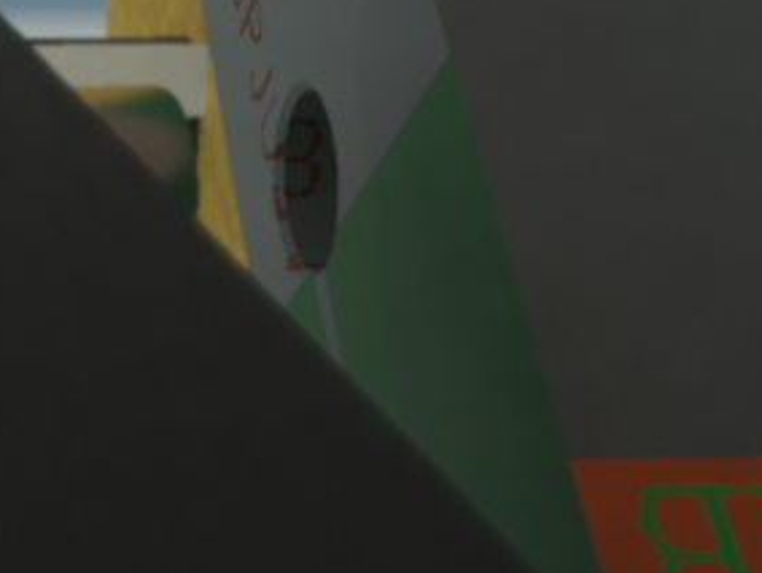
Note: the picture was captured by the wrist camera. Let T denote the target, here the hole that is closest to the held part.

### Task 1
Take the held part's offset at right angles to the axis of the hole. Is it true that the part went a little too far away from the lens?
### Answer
No

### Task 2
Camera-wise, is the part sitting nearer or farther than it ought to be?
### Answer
nearer

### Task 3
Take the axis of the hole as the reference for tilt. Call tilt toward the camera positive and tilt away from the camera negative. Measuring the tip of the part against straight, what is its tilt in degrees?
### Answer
-7°

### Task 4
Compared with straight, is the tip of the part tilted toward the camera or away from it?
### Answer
The tip is tilted 7° away from the camera.

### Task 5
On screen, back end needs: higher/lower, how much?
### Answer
Higher, 2°
